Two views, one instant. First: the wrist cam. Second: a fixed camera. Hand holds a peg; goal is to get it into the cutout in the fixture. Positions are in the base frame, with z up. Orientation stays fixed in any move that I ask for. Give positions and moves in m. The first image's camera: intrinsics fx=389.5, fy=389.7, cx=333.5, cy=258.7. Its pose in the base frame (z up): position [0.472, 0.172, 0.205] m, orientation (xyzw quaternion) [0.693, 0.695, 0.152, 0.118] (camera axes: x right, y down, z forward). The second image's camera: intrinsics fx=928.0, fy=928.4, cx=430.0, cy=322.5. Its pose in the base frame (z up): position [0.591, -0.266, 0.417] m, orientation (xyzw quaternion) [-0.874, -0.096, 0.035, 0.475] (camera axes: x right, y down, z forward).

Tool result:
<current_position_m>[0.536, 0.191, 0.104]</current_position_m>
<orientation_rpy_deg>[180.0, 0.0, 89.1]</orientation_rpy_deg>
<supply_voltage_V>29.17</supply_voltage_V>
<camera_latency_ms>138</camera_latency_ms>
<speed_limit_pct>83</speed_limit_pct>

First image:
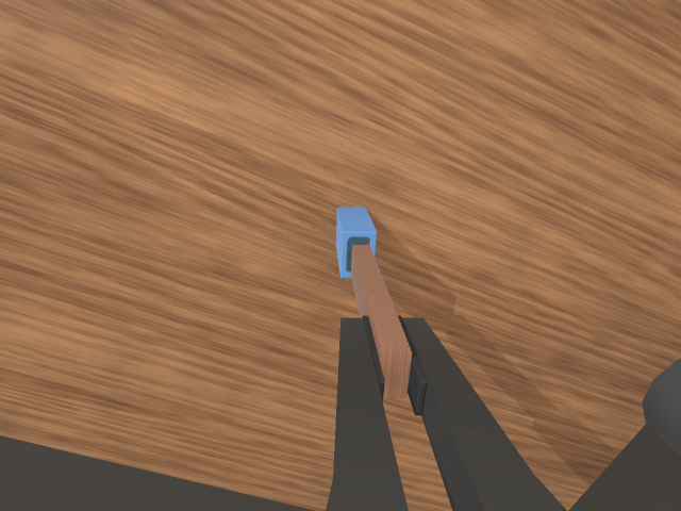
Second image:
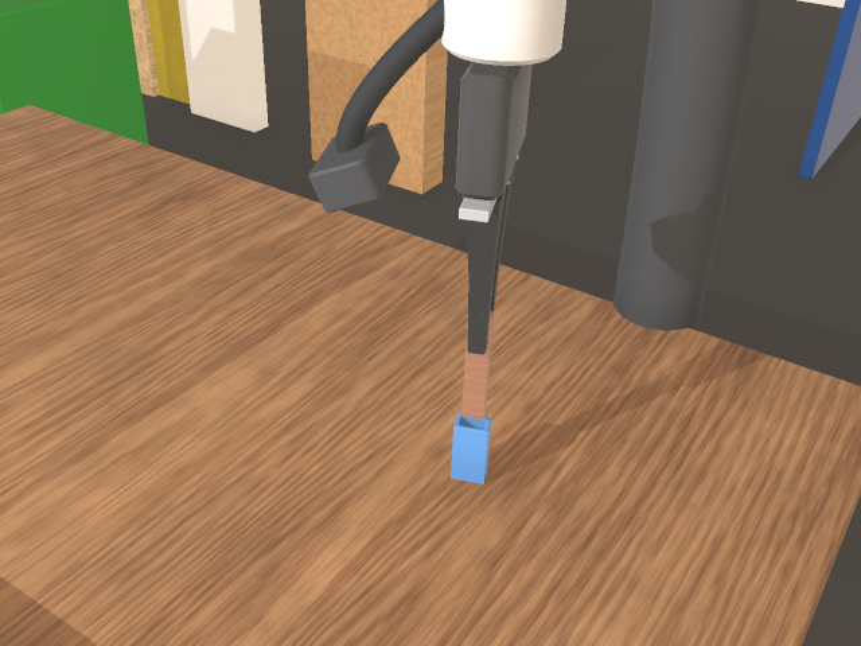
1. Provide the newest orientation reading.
[180.0, 0.0, 89.1]
